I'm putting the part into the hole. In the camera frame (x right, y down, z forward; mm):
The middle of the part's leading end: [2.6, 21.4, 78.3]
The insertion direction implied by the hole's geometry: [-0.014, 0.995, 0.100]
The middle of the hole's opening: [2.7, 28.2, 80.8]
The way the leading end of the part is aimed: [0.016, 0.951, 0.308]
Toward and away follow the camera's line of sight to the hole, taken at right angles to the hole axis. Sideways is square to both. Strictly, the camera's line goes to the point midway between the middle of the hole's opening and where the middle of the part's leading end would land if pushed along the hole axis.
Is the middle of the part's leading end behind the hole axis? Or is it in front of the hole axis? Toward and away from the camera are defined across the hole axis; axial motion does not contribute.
In front
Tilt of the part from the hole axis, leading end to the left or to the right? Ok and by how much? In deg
Right, 1.2°
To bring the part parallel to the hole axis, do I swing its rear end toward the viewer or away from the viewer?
Away
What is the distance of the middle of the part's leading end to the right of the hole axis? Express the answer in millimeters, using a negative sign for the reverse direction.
0
